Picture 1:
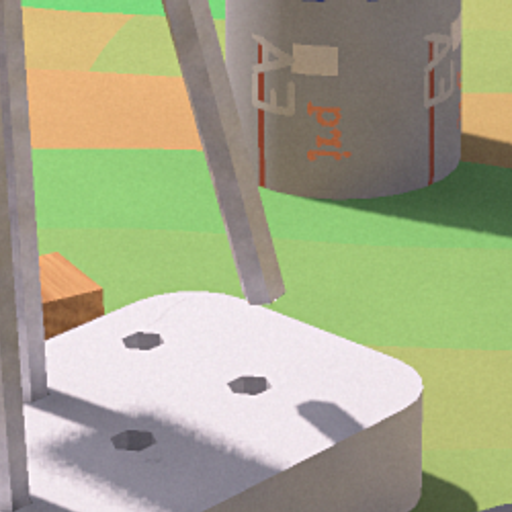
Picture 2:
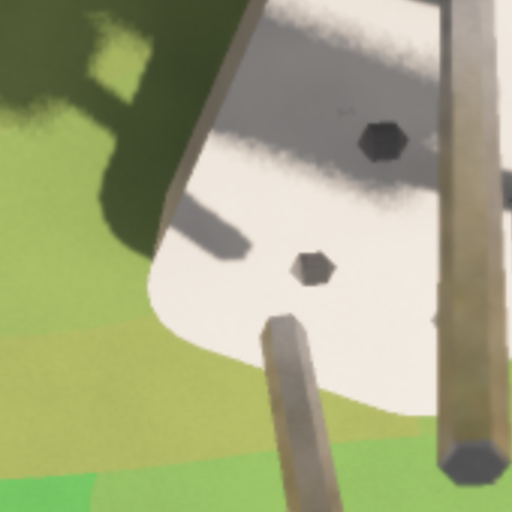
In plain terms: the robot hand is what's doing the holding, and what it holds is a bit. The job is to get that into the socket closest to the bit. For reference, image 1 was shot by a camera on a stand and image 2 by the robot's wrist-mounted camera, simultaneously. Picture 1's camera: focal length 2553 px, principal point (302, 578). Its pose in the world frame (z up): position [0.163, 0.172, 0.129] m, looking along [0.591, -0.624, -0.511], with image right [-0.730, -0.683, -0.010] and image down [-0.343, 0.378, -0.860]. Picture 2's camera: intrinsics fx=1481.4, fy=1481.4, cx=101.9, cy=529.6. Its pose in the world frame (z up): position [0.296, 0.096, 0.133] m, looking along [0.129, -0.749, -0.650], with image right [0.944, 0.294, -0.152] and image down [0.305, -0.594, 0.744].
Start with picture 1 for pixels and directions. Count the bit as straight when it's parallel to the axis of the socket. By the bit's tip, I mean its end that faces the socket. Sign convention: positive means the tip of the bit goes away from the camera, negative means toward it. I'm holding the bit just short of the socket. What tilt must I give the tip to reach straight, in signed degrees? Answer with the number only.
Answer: -5
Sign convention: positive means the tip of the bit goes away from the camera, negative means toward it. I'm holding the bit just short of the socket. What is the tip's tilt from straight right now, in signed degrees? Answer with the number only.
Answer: 5
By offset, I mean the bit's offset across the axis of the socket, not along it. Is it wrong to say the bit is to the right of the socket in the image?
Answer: No
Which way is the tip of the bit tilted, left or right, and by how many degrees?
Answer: Right, 12 degrees
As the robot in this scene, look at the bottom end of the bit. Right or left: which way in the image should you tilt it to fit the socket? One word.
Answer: left
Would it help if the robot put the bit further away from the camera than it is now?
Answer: Yes
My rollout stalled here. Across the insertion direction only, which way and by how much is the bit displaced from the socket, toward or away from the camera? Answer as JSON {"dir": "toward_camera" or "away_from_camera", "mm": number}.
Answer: {"dir": "toward_camera", "mm": 1.7}
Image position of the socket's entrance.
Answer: (249, 385)
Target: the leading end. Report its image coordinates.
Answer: (265, 295)
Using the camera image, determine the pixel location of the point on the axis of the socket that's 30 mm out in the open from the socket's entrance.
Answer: (243, 104)
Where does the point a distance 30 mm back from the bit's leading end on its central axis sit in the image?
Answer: (190, 21)
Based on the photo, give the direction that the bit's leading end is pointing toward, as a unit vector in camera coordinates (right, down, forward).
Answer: [0.22, 0.78, 0.58]
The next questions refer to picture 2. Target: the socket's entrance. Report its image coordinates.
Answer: (312, 269)
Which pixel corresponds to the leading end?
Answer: (282, 331)
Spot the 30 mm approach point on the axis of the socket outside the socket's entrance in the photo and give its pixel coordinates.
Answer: (292, 483)
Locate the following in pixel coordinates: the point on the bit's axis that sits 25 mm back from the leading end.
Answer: (310, 486)
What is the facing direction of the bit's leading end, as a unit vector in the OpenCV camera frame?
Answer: [0.00, -0.62, 0.78]
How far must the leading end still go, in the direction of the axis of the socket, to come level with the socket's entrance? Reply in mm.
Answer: 10.7 mm
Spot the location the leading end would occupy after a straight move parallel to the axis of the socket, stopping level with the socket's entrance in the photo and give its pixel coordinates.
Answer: (290, 261)
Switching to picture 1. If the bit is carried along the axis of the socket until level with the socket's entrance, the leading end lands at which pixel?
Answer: (267, 392)
